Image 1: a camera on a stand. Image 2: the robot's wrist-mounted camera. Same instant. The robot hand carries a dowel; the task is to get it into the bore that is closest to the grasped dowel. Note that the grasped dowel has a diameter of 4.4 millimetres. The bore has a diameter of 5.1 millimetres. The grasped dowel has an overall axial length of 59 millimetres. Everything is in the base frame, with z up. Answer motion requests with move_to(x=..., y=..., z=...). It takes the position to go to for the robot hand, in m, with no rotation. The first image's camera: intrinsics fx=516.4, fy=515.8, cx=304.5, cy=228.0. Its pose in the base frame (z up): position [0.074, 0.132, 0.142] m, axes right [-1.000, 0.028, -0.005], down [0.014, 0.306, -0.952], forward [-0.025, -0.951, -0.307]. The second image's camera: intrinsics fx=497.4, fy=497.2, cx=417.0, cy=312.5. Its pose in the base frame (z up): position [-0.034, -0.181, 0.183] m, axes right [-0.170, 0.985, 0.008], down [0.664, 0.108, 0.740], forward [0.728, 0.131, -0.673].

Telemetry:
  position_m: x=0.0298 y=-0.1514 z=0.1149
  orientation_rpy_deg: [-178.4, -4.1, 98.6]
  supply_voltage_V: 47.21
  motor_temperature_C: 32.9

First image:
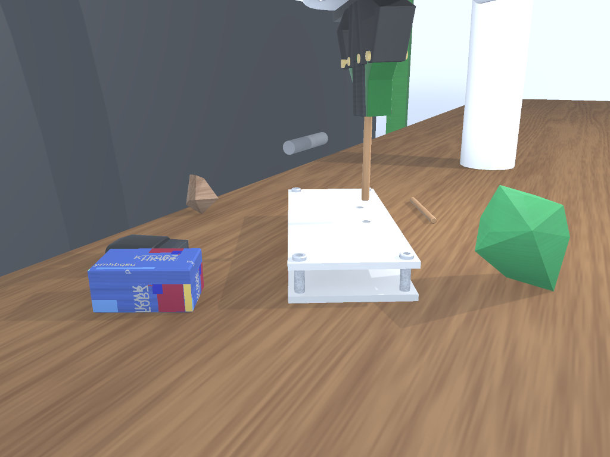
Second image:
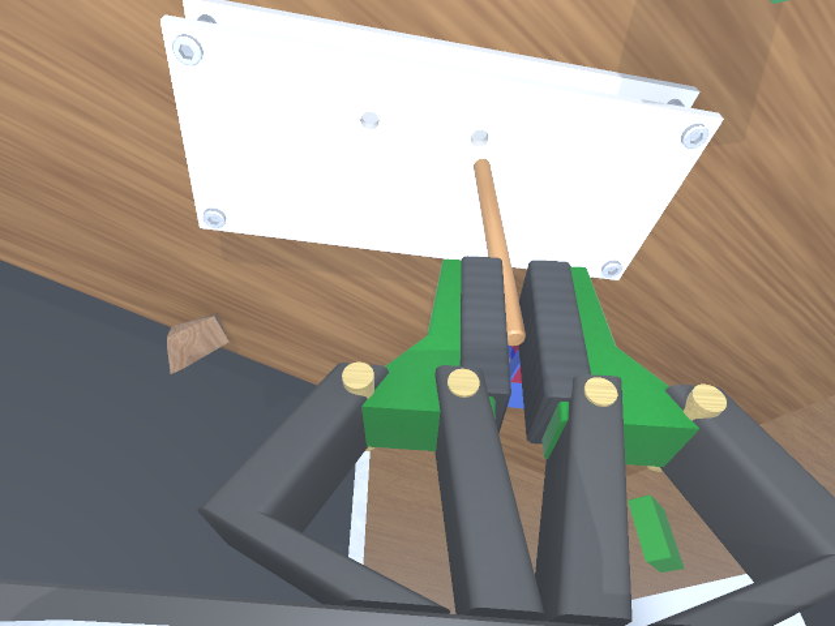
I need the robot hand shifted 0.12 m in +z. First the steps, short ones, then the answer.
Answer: Now at x=0.0298 y=-0.1514 z=0.1149
Move by x=0.0000 y=0.0000 z=0.1200
x: 0.0298 + 0.0000 = 0.0298
y: -0.1514 + 0.0000 = -0.1514
z: 0.1149 + 0.1200 = 0.2349
So: move_to(x=0.0298, y=-0.1514, z=0.2349)

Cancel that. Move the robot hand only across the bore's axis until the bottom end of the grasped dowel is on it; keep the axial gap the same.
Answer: move_to(x=0.0290, y=-0.1510, z=0.1149)
